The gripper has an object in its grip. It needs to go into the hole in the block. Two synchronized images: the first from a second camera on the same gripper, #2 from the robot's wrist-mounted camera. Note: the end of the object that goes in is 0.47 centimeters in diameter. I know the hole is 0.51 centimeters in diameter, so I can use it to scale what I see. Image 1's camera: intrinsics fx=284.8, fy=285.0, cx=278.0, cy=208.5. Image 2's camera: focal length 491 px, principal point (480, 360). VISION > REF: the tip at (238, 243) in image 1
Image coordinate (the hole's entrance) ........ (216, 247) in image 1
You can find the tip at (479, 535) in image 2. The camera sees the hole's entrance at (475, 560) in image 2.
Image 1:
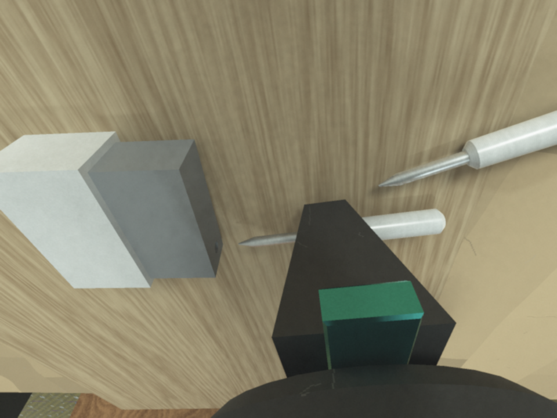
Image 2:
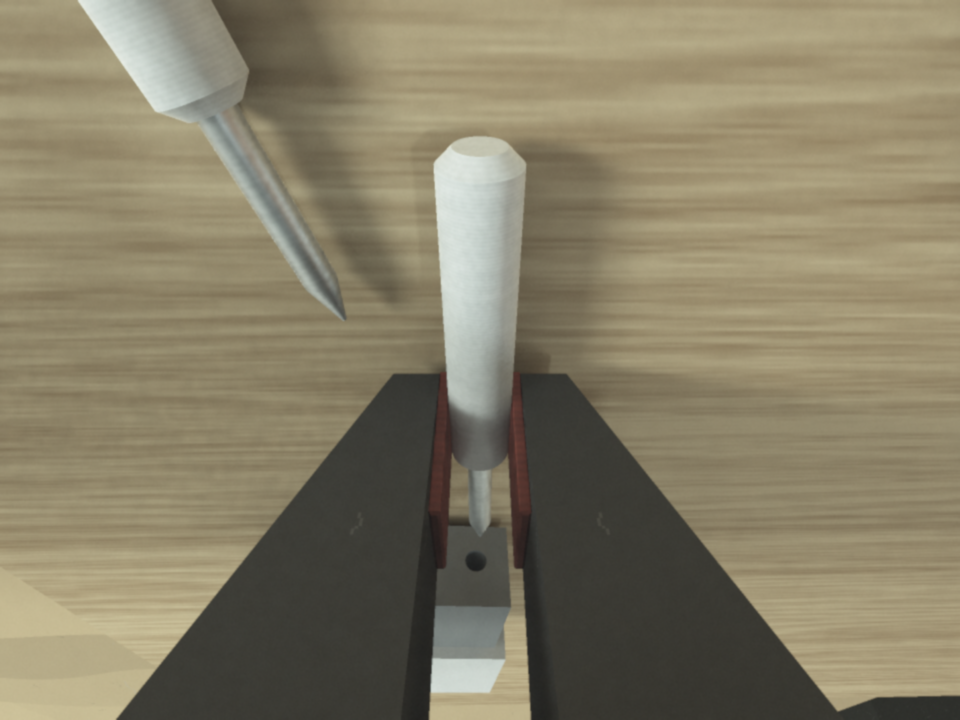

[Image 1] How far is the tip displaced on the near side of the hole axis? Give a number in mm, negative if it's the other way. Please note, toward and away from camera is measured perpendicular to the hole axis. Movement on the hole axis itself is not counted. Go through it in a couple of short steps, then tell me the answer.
Image 1: tip at (238, 243), hole at (216, 247)
Image 2: tip at (479, 535), hole at (475, 560)
Let g be the gap along the axis, d the offset away from image 1's camera, and s the offset downward in image 1
s ≈ -1.3 mm
In image 1 it looks 9.5 mm out along the axis: 0.96 g + 0.27 d = 9.5
In image 2 it looks 5.4 mm out along the axis: 0.42 g + 0.75 d - 0.52 s = 5.4
Solving: g = 9.6 mm, d = 0.9 mm
=> -0.9
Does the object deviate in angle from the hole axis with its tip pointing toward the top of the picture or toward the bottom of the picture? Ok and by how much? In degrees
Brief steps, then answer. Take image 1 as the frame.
Tip at (238, 243)
50 mm back along its center line: (353, 230)
If it were straight, that would be at (353, 241)
The difference has a component of 10.9 px toward the top of the picture
At about 2.36 px/mm, that's 10.9 / 2.36 = 4.6 mm
Its back end leans asin(4.6 / 50) = 5° that way, so its tip points toward the bottom of the picture
=> down, 5°
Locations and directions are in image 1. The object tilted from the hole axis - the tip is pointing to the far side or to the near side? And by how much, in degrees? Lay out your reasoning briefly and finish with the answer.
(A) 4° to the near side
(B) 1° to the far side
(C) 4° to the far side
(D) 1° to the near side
If it were straight, the object would be seen about 79° from end-on
It's seen about 75° from end-on
Its back end leans 79 - 75 = 4° to the near side, so its tip points to the far side
=> C
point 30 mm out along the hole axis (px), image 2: (491, 494)
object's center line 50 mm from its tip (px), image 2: (479, 377)
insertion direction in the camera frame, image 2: [-0.11, 0.72, 0.69]
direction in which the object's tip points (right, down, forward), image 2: [0.00, 0.74, 0.67]
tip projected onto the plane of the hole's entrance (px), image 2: (475, 553)
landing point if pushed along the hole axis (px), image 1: (217, 244)
